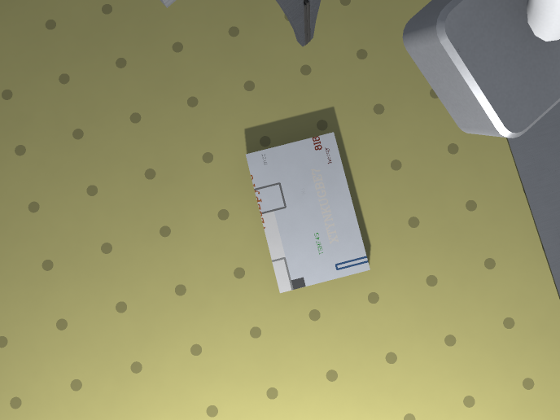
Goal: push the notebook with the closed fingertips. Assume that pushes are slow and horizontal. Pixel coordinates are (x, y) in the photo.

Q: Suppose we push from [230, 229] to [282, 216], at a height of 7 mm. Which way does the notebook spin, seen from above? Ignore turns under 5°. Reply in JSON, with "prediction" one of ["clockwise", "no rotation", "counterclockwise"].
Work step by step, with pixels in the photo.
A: In the photo, it goes mostly right.
The center of mass is at [307, 211].
The push's line passes through the center of mass.
Pushing right, through the center of mass, slides it with almost no turn.
Answer: {"prediction": "no rotation"}
